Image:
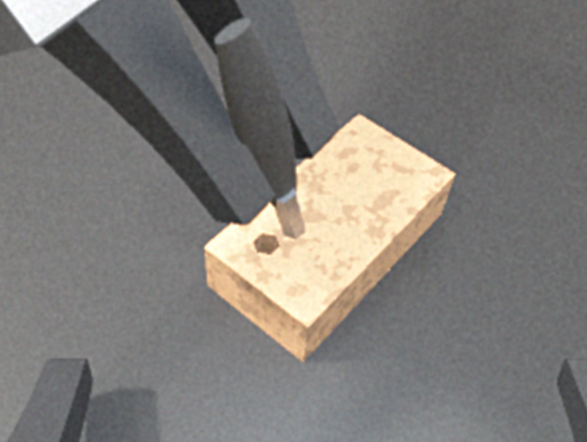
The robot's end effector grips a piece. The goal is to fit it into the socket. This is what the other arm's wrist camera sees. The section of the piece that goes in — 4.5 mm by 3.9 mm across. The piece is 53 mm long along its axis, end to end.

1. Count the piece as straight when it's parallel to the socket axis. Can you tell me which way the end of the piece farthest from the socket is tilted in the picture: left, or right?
Left
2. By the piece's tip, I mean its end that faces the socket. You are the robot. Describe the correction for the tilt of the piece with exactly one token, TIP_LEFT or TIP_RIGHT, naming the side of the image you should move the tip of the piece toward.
TIP_LEFT
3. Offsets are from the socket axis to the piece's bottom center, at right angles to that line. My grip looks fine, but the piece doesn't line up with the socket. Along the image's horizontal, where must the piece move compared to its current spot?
To the left of it.
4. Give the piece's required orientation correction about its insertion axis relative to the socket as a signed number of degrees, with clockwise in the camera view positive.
-12°
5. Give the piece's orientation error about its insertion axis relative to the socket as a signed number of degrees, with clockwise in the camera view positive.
12°
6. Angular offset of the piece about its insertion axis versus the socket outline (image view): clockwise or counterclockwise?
clockwise
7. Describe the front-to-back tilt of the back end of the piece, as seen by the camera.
Leaning toward the camera
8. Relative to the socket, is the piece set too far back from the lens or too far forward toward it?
Too far forward toward the lens, 3.7 mm.
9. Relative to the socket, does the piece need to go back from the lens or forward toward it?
Back from the lens, 3.7 mm.
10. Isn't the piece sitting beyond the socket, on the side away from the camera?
No
